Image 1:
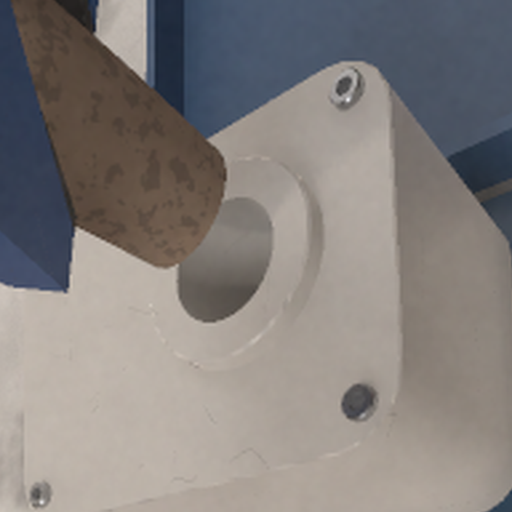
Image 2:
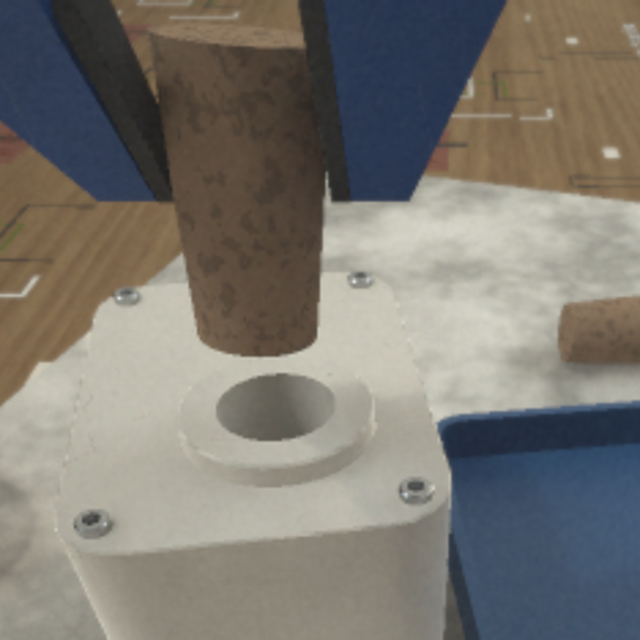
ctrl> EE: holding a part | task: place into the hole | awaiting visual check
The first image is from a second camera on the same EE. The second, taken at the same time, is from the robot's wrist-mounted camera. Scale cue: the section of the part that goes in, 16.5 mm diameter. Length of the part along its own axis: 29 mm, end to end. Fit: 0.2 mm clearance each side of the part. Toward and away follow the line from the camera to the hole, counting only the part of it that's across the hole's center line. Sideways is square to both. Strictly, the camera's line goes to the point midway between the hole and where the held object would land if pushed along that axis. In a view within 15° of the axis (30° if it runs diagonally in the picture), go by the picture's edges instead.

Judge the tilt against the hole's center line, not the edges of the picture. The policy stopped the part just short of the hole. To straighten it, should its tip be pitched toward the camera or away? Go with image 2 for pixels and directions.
Its tip should be pitched away from the camera.
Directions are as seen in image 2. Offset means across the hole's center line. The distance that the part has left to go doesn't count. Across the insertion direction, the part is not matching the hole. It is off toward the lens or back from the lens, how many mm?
Toward the lens, 4 mm.
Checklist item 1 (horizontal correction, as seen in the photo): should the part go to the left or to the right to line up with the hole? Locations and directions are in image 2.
Right
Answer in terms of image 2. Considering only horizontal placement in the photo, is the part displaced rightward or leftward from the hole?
It's displaced leftward.
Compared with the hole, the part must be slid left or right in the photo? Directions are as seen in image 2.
Right
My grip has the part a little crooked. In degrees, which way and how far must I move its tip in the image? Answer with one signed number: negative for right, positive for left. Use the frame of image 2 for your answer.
-5.5°
